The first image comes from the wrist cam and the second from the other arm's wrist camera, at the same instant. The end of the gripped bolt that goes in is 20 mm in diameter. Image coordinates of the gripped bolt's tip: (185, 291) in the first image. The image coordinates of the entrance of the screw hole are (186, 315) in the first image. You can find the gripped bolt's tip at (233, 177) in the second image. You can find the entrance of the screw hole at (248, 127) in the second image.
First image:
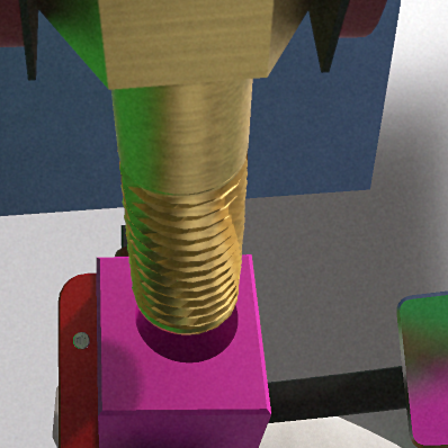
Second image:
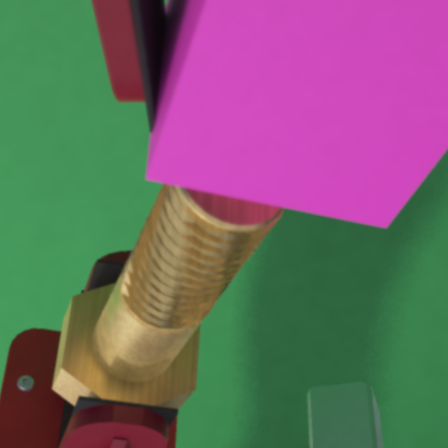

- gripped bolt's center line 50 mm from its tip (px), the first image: (181, 107)
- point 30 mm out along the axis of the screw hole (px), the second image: (197, 238)
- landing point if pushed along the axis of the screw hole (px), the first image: (181, 323)
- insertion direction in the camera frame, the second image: [0.31, -0.55, -0.78]

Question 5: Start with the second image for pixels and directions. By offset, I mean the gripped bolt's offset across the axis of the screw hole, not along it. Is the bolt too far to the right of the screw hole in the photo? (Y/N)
Y

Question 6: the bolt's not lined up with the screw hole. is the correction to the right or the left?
to the left
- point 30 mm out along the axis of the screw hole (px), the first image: (197, 234)

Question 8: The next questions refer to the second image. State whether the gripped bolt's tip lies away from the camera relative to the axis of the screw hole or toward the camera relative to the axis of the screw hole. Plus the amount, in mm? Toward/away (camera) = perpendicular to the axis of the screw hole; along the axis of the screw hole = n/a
away, 1.6 mm

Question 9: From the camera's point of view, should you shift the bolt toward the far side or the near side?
The near side
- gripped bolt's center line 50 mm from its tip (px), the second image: (156, 305)
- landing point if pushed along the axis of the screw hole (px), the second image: (259, 124)

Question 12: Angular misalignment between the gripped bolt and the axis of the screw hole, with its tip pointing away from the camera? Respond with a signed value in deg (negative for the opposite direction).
-3.3
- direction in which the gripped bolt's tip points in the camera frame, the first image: [0.12, 0.58, 0.81]
